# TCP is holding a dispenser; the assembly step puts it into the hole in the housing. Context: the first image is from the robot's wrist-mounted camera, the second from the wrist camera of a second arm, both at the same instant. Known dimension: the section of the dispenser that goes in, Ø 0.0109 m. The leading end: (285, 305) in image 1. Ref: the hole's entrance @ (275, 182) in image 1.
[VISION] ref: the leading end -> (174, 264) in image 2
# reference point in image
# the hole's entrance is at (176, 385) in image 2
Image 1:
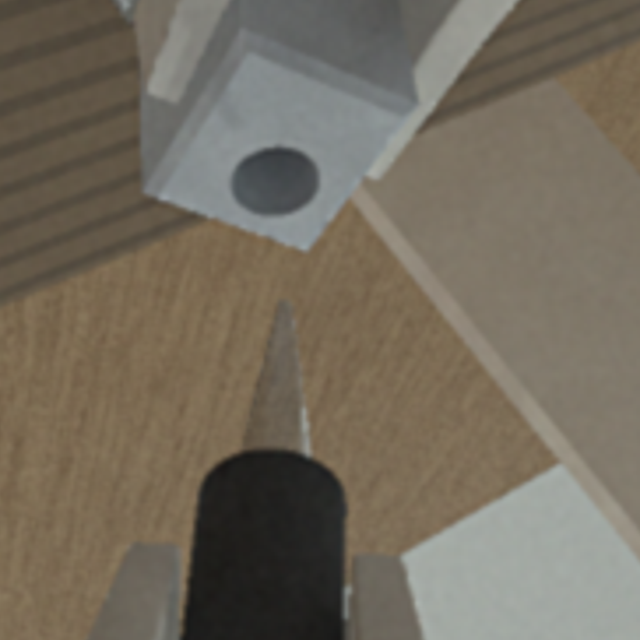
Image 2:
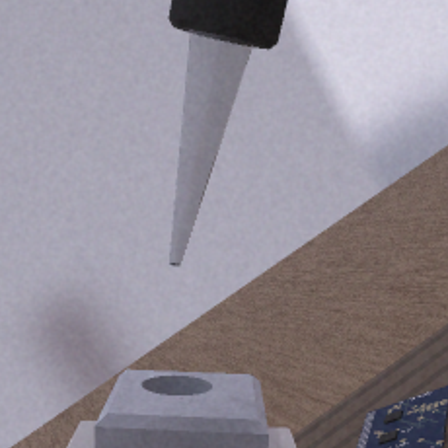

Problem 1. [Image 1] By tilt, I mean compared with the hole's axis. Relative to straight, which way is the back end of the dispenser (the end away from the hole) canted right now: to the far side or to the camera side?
Camera side
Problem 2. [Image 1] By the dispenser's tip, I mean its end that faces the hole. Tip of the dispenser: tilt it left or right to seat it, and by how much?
Left by 5.9°
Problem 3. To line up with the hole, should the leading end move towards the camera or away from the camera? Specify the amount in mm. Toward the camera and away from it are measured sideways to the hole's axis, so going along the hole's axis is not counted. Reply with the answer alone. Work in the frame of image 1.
2.8 mm towards
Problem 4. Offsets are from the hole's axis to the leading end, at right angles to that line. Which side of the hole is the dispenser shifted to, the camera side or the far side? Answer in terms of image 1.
The far side, 2.8 mm.
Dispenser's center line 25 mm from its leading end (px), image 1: (277, 421)
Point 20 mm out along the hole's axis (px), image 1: (285, 277)
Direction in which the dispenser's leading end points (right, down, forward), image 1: [0.07, -0.72, 0.69]
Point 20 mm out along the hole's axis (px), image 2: (179, 282)
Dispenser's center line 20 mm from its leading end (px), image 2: (197, 155)
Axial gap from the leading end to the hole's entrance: 23.0 mm
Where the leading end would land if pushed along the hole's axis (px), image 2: (171, 381)
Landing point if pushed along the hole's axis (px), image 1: (274, 196)
